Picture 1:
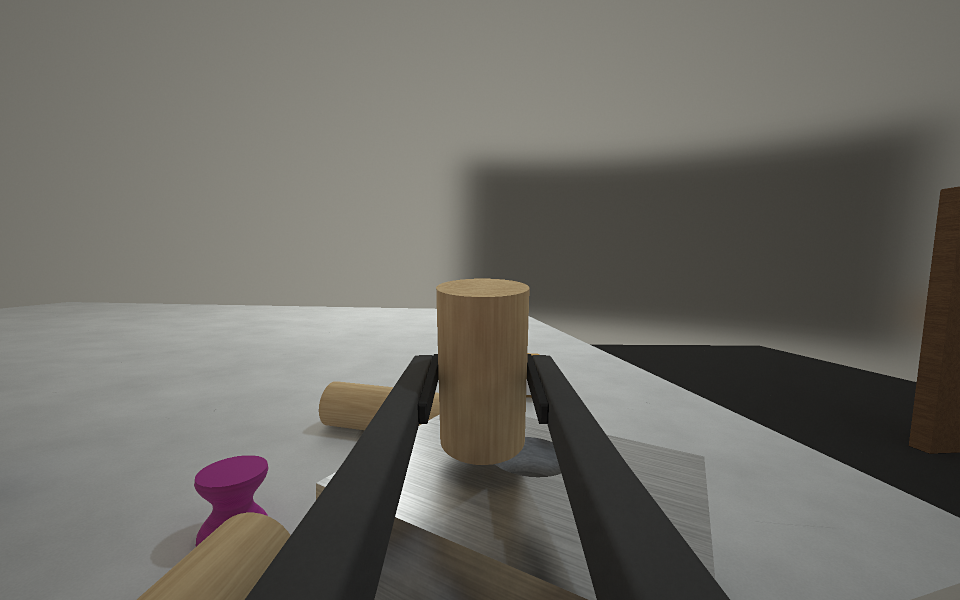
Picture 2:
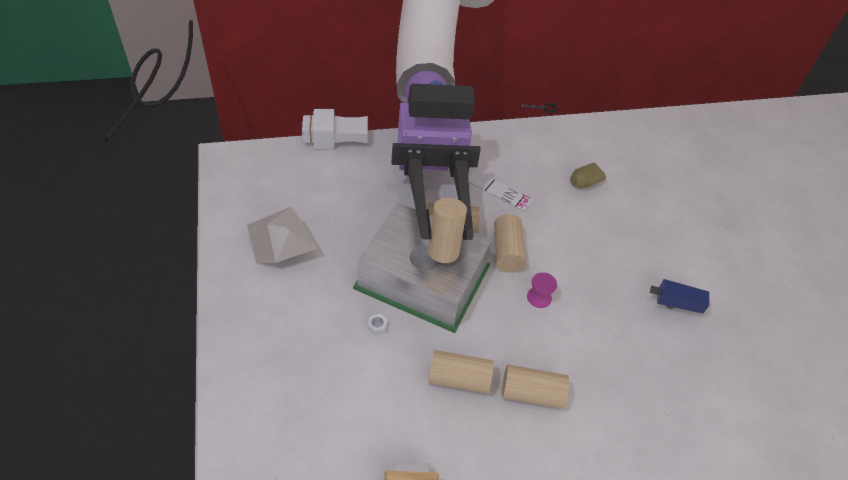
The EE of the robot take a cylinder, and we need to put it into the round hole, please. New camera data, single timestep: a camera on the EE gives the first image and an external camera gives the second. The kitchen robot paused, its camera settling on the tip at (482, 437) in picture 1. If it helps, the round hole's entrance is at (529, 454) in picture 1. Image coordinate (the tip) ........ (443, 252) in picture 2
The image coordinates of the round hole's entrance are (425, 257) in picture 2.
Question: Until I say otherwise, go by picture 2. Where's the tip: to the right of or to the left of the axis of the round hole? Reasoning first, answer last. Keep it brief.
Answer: Tip at (443, 252), round hole at (425, 257)
Gap along the axis ≈ 6.1 mm
Pushed straight in, it lands at (443, 256)
Its miss has a component of 17.5 px to the right
Scale that way ≈ 1.11 px/mm
Offset = 17.5 / 1.11 = 15.8 mm
=> right
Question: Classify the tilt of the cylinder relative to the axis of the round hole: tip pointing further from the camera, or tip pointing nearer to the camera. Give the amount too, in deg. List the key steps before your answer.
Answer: Tip at (443, 252)
50 mm back along its center line: (450, 208)
If it were straight, that would be at (449, 215)
The difference has a component of 7.0 px further from the camera
At about 0.89 px/mm, that's 7.0 / 0.89 = 7.9 mm
Its tail end leans asin(7.9 / 50) = 9° that way, so its tip points nearer to the camera
=> nearer, 9°
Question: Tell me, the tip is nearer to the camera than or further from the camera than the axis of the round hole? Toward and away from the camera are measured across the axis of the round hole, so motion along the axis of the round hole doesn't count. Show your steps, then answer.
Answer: Picture 2: tip at (443, 252), round hole at (425, 257)
Picture 1: tip at (482, 437), round hole at (529, 454)
Let g be the gap along the axis, d the offset away from picture 2's camera, and s the offset to the right in picture 2
s ≈ 15.7 mm
In picture 2 it looks 7.0 mm out along the axis: 0.61 g + 0.79 d - 0.02 s = 7.0
In picture 1 it looks 3.7 mm out along the axis: 0.9 g - 0.44 d + 0.01 s = 3.7
Solving: g = 6.1 mm, d = 4.5 mm
=> further
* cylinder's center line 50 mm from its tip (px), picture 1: (482, 289)
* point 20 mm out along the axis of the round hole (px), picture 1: (532, 396)
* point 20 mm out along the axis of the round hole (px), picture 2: (426, 243)
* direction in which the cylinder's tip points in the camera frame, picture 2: [-0.10, 0.74, 0.67]
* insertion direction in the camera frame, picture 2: [-0.07, 0.63, 0.78]
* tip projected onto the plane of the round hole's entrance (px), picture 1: (481, 455)
